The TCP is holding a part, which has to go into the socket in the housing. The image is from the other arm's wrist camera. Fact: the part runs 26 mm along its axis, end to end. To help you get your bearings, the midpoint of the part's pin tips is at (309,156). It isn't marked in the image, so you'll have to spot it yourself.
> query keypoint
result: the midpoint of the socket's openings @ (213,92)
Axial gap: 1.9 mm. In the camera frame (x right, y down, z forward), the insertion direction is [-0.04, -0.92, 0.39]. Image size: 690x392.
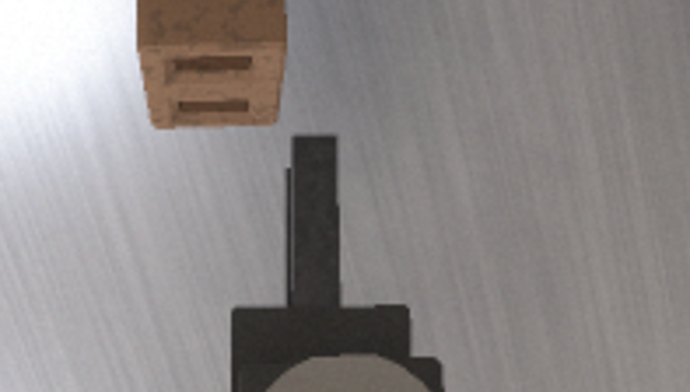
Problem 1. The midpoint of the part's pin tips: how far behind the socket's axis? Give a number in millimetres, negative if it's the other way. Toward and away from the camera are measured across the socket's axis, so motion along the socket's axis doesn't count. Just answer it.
14.8

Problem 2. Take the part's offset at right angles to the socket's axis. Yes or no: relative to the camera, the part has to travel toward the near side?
Yes

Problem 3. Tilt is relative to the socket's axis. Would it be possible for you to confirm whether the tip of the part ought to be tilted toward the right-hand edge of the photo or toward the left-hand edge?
It ought to be tilted toward the left-hand edge.

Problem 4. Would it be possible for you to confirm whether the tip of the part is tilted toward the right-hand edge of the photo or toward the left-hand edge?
It is tilted toward the right-hand edge.

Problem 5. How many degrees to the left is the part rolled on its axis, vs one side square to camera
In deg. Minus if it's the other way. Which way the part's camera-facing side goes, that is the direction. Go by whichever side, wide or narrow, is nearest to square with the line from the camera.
-3.1

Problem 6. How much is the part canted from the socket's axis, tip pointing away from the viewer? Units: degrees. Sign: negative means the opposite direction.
0.3
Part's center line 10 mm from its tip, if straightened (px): (315,278)
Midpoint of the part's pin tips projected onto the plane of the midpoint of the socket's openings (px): (308,134)
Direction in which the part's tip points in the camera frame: [-0.01, -0.92, 0.40]
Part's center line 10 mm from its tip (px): (311,278)
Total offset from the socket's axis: 16.5 mm
